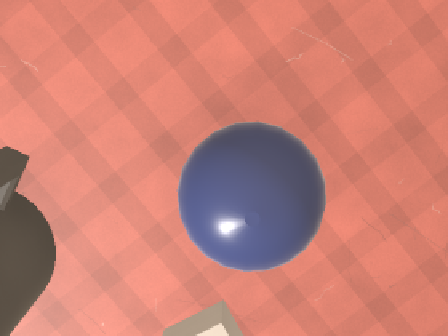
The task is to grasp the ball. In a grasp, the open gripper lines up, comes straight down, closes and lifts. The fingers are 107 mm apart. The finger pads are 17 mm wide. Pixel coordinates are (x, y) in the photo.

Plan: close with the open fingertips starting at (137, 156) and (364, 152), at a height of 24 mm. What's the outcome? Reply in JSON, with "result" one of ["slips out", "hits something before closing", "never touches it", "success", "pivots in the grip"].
{"result": "success"}
